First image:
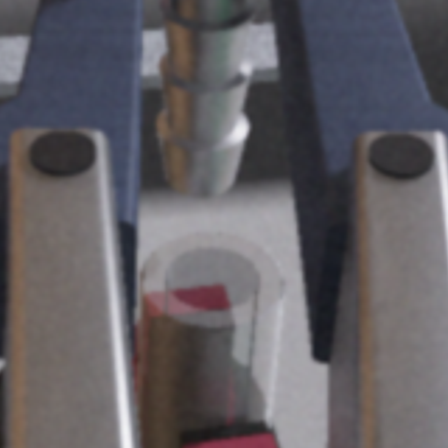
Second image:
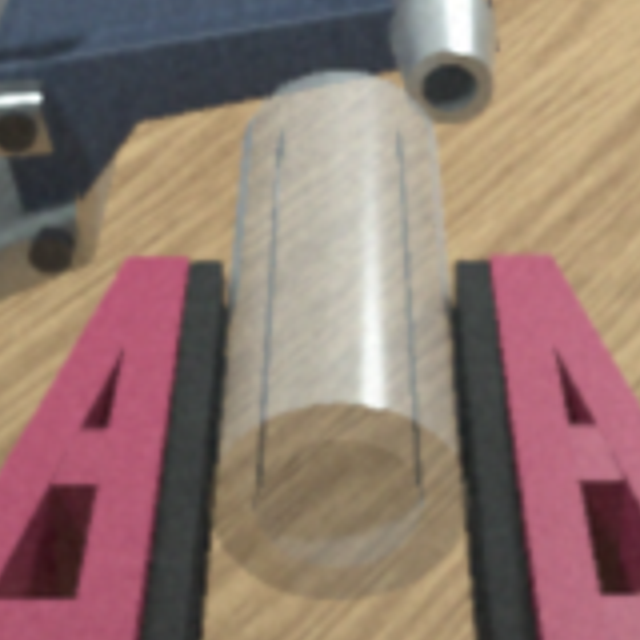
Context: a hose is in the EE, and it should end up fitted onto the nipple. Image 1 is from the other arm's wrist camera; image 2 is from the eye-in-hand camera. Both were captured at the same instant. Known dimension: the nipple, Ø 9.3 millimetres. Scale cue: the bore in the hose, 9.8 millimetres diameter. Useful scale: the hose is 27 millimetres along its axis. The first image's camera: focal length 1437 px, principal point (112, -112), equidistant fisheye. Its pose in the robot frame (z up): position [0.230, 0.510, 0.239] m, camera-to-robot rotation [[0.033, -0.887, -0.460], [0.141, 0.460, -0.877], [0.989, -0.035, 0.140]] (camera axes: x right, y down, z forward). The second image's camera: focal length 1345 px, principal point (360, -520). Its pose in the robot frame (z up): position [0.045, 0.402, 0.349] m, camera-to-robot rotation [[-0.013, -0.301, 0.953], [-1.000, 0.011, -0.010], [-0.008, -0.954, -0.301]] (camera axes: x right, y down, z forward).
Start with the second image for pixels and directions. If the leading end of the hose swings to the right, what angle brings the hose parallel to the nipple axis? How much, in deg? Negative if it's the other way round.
0

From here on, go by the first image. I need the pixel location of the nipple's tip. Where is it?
(199, 175)

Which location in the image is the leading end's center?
(212, 278)

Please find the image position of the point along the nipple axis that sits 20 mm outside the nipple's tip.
(193, 310)

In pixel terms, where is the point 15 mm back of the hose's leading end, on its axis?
(206, 375)

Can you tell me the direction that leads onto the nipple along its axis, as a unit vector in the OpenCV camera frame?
[0.00, -0.89, -0.46]

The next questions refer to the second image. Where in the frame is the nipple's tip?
(449, 87)

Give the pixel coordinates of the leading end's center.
(339, 151)

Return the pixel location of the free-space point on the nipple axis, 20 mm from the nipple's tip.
(472, 296)

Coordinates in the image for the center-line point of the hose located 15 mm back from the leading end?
(339, 320)

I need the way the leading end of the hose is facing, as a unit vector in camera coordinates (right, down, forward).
[-0.01, -0.27, 0.96]

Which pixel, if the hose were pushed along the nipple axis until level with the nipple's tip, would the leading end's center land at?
(340, 90)

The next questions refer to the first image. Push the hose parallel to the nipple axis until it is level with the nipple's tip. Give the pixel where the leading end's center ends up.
(215, 230)

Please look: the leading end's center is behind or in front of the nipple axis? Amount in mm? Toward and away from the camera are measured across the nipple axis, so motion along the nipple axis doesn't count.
8.8 mm in front
